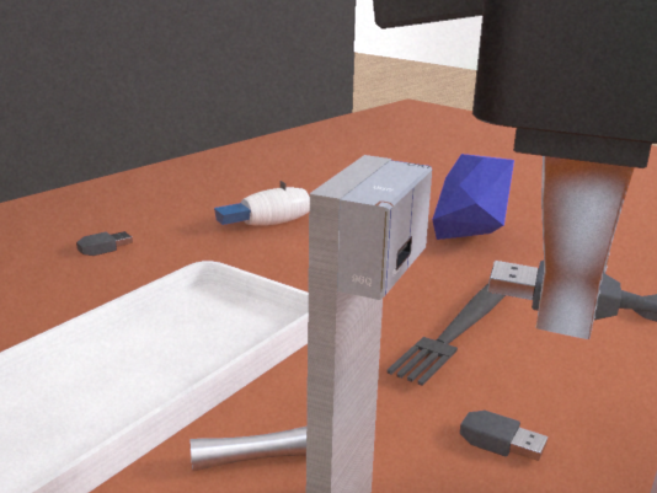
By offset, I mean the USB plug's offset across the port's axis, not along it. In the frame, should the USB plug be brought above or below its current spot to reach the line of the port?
Above
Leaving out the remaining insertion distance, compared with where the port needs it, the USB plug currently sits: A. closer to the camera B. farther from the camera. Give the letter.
B
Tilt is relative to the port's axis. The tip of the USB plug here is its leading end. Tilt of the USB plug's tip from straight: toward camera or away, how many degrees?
Toward, 6°
